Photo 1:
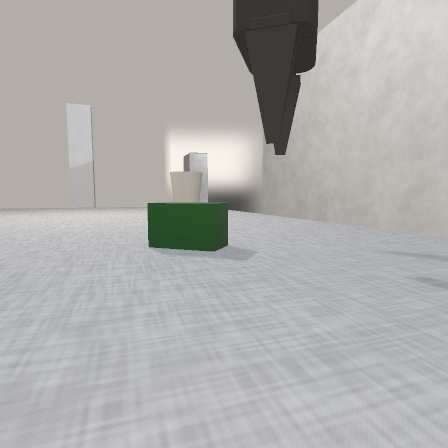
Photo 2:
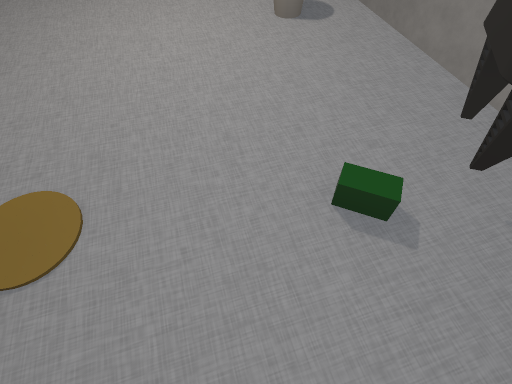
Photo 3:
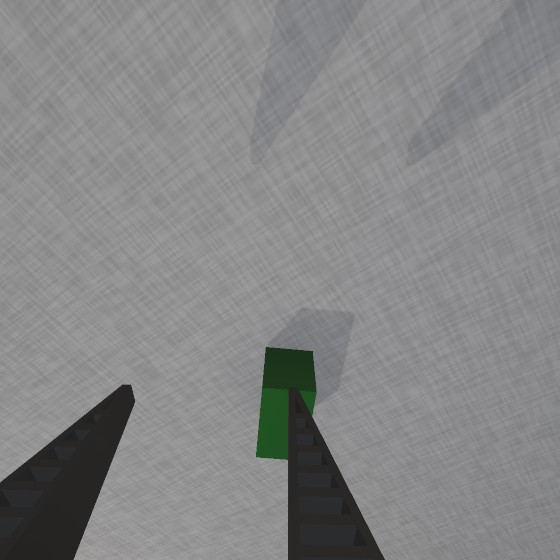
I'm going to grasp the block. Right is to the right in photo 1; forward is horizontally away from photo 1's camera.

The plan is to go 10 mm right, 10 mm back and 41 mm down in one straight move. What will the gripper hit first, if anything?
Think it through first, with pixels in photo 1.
Path of the gripper's tip: [276, 149] to [291, 203]
Height above the table: 75 mm to 33 mm
Nothing is in the way.
Answer: Nothing
